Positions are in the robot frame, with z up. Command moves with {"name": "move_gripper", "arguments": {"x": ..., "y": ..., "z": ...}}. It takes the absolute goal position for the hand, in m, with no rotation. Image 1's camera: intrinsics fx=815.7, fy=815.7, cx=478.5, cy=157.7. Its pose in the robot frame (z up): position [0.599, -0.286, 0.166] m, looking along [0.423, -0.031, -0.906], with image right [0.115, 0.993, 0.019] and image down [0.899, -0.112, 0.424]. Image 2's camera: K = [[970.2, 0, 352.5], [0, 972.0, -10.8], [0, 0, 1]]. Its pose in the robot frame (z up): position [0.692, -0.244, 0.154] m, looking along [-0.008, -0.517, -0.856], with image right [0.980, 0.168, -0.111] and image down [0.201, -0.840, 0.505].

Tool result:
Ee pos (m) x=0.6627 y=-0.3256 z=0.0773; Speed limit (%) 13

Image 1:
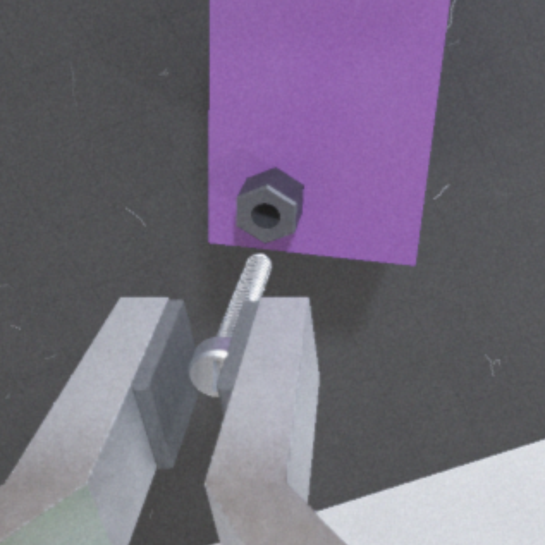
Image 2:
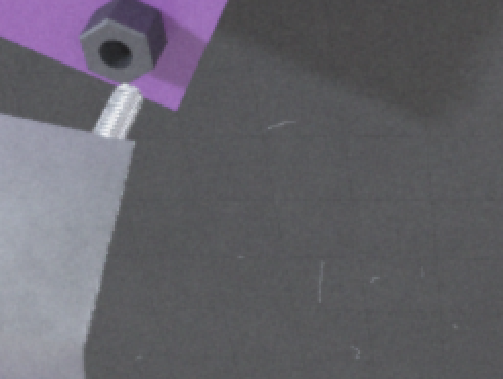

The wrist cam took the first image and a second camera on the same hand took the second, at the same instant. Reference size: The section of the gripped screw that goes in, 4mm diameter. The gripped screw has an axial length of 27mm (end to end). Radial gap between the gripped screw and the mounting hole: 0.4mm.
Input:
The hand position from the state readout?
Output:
x=0.6627 y=-0.3256 z=0.0773

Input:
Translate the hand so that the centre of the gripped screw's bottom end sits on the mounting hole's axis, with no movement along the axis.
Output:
{"name": "move_gripper", "arguments": {"x": 0.6583, "y": -0.3253, "z": 0.0773}}
